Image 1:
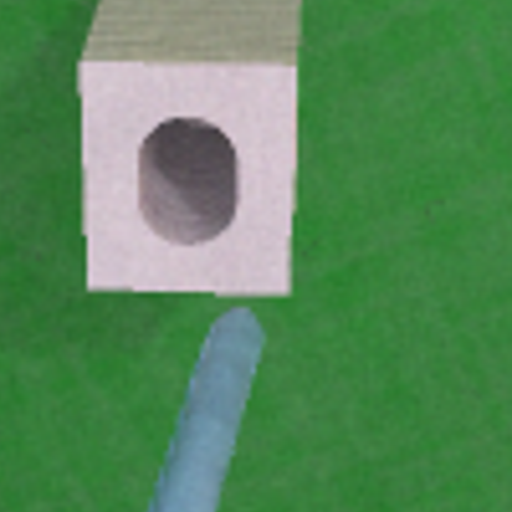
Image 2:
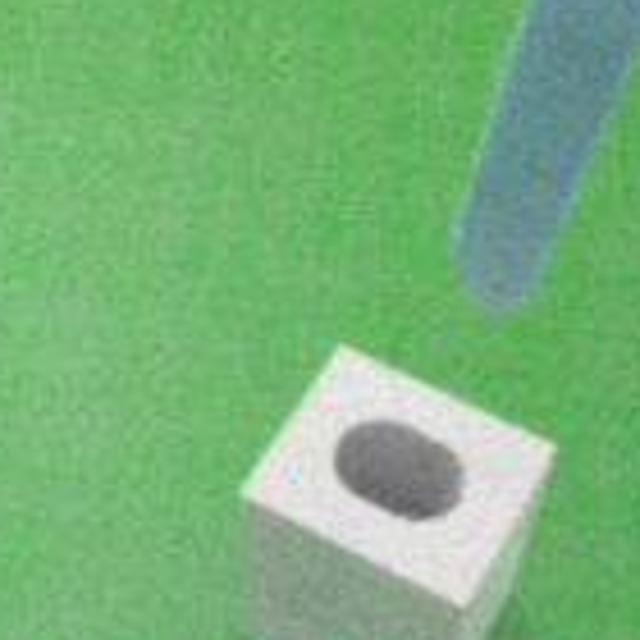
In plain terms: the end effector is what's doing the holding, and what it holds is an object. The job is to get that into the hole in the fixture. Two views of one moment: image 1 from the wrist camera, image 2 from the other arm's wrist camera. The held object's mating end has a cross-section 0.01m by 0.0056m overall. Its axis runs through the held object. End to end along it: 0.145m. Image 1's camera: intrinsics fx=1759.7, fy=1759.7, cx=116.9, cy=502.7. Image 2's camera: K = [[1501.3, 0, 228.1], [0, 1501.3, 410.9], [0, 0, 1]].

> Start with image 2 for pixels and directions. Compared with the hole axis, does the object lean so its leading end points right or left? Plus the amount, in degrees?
left, 4°
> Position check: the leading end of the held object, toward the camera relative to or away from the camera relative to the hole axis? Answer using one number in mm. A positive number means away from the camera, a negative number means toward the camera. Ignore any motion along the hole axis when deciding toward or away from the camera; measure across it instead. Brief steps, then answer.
Image 2: leading end at (484, 285), hole at (399, 469)
Image 1: leading end at (236, 329), hole at (187, 182)
Let g be the gap along the axis, d the offset away from image 2's camera, and s the offset to the right in image 2
s ≈ 5.3 mm
In image 2 it looks 20.0 mm out along the axis: 0.53 g + 0.85 d - 0.02 s = 20.0
In image 1 it looks 13.9 mm out along the axis: 0.42 g - 0.41 d + 0.81 s = 13.9
Solving: g = 28.6 mm, d = 5.8 mm
So: +5.8
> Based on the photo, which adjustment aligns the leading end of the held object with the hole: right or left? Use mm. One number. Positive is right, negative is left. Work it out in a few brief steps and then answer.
Leading end at (484, 285), hole at (399, 469)
Gap along the axis ≈ 28.6 mm
Pushed straight in, it lands at (451, 435)
Its miss has a component of 45.3 px right
Scale that way ≈ 8.6 px/mm
Offset = 45.3 / 8.6 = 5.3 mm
So: -5.3
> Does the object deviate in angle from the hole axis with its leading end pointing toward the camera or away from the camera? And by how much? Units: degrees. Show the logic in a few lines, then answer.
Leading end at (484, 285)
30 mm back along its center line: (548, 112)
If it were straight, that would be at (530, 67)
The difference has a component of 38.0 px toward the camera
At about 8.32 px/mm, that's 38.0 / 8.32 = 4.6 mm
Its back end leans asin(4.6 / 30) = 9° that way, so its leading end points away from the camera
So: away, 9°
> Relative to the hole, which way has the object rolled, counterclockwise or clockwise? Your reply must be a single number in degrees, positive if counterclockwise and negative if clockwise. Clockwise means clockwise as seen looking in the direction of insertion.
-19
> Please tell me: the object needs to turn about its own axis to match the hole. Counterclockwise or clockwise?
counterclockwise
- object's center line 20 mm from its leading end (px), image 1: (199, 450)
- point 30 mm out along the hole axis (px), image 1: (165, 306)
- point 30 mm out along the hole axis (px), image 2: (425, 312)
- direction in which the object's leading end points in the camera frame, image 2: [-0.03, 0.41, 0.91]
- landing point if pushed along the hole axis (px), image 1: (249, 209)
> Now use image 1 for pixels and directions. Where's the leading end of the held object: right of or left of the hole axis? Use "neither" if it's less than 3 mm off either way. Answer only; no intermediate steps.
right
